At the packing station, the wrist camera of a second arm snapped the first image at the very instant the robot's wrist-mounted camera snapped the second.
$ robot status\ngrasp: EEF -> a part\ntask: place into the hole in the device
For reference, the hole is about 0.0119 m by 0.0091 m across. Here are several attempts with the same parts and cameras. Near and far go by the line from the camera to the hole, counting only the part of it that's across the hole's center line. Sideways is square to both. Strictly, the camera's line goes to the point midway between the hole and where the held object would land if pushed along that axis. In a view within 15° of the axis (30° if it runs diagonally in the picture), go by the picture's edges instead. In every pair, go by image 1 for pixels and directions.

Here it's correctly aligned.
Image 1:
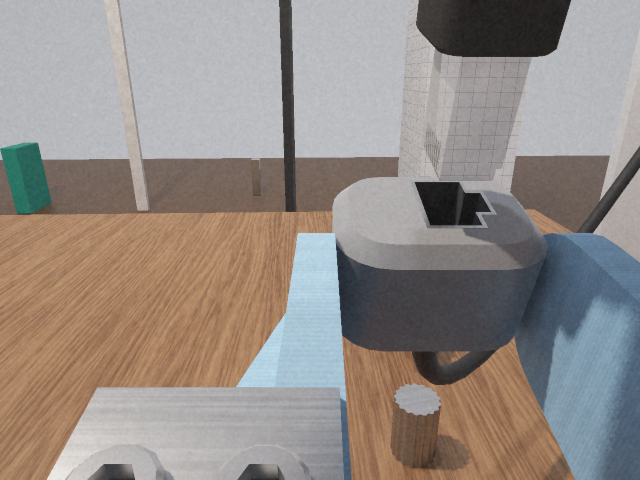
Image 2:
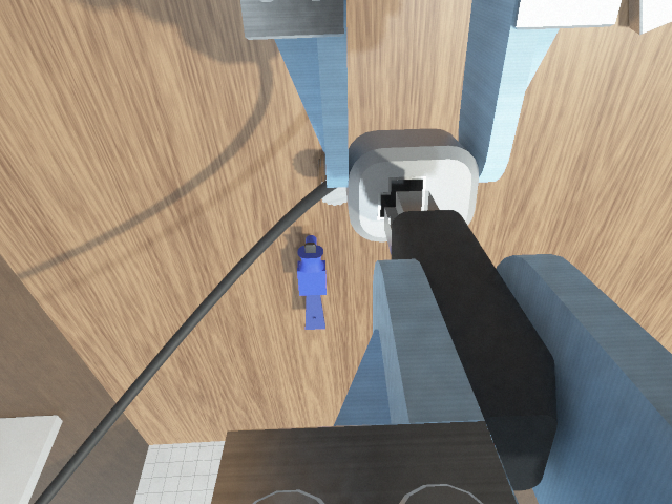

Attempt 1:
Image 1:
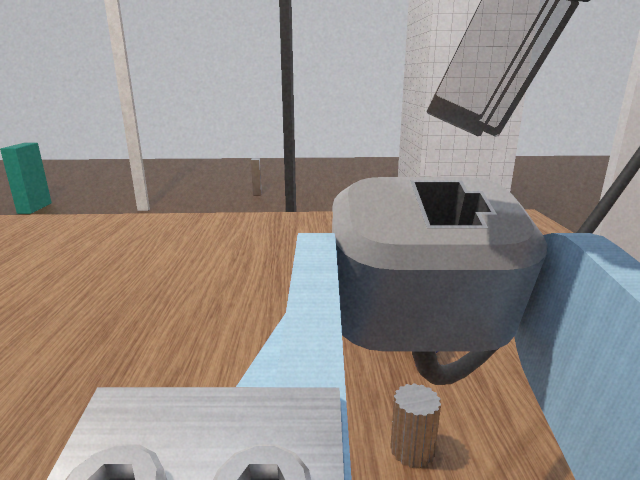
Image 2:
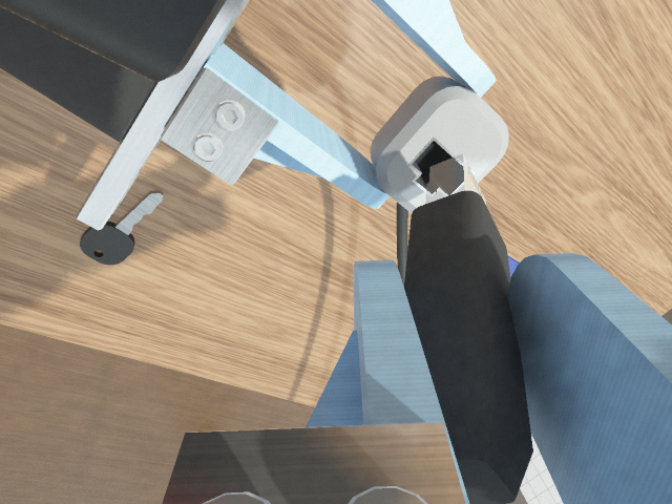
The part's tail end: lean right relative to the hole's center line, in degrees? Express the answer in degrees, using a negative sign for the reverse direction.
18

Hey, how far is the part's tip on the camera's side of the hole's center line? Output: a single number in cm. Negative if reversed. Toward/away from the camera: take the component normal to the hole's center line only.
0.12
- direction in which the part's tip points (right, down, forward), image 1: [-0.32, 0.77, 0.55]

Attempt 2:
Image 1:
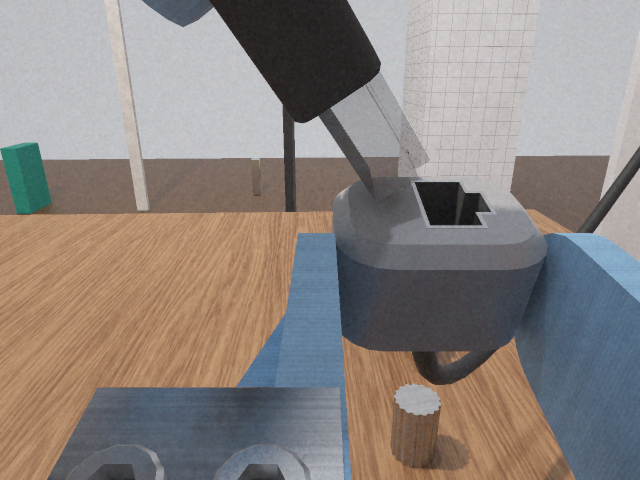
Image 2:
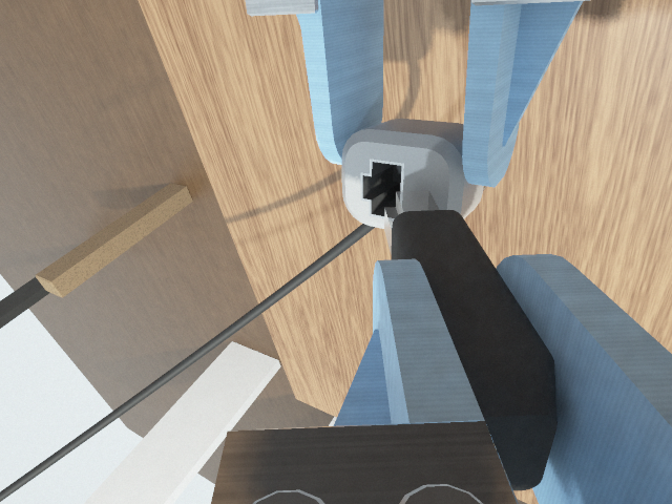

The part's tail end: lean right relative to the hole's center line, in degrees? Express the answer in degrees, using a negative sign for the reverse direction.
-33

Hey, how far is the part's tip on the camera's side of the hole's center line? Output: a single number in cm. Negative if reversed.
-0.19
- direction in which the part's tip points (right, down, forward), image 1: [0.56, 0.70, 0.45]

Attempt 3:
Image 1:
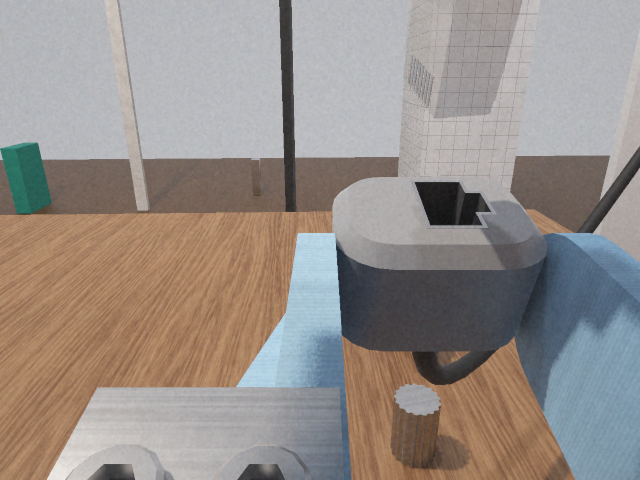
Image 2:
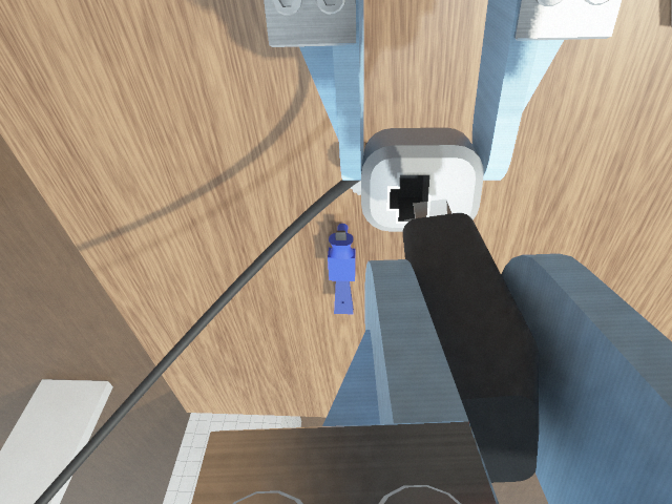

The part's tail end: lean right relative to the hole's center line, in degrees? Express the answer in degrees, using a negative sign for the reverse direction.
2

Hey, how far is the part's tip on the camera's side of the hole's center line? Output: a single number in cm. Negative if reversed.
0.10
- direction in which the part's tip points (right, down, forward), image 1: [0.00, 0.75, 0.66]

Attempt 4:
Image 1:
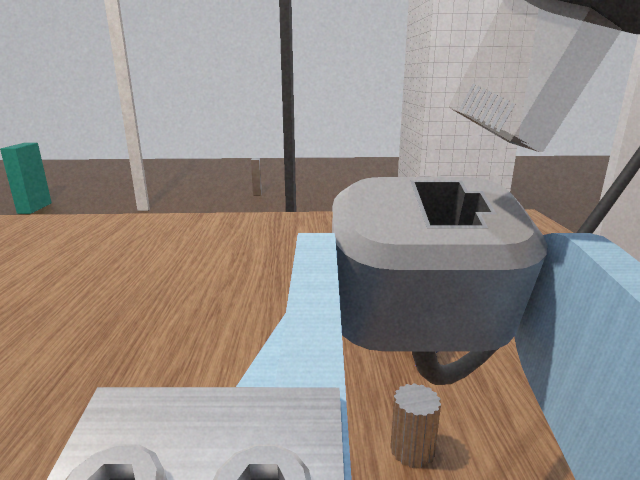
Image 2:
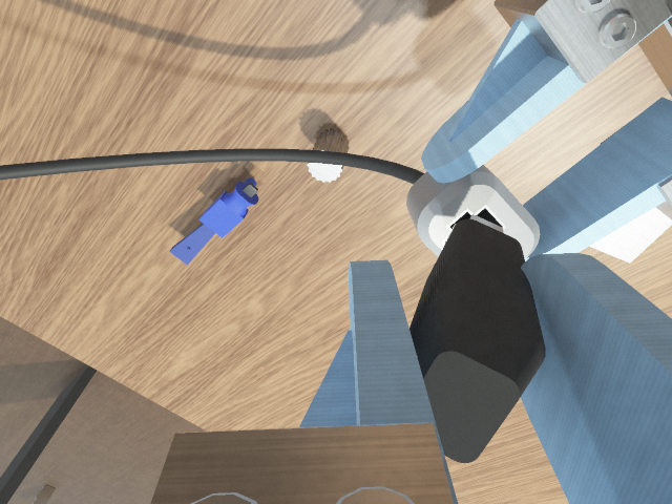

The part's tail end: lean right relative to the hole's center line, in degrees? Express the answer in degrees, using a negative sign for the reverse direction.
17

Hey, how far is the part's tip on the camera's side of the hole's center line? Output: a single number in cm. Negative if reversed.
-0.19
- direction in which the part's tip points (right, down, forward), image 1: [-0.36, 0.82, 0.45]

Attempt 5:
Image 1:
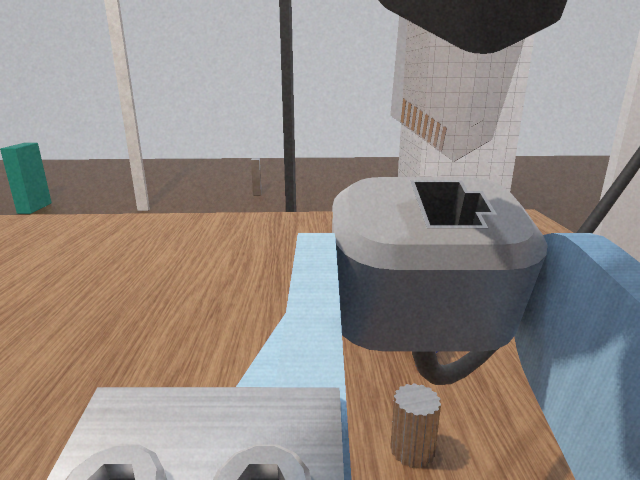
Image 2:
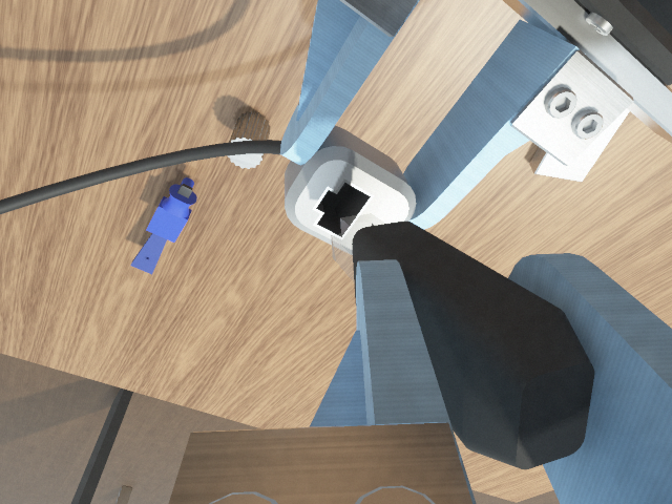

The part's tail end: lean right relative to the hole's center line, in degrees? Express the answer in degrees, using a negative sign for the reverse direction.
2

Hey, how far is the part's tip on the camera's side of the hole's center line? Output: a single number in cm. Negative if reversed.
-0.01
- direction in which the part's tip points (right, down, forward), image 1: [0.05, 0.61, 0.79]
